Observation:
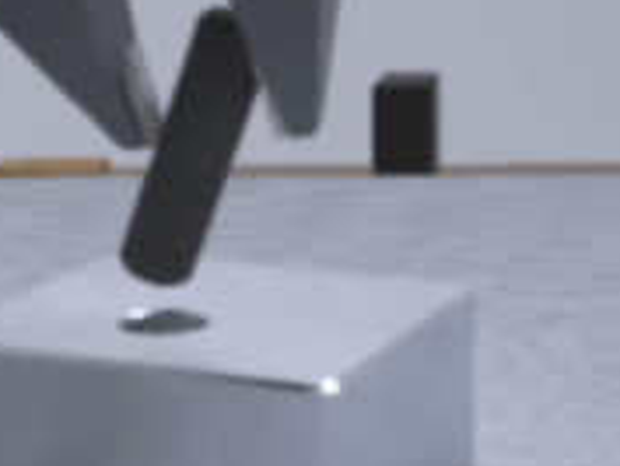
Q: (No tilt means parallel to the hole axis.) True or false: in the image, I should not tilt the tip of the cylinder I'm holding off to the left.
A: True

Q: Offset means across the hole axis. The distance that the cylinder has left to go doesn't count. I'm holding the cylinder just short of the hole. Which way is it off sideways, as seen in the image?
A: Left.

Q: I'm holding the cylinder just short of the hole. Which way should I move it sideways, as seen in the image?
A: Right.

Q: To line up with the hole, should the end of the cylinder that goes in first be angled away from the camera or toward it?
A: toward

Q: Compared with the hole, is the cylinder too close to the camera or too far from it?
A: Too close
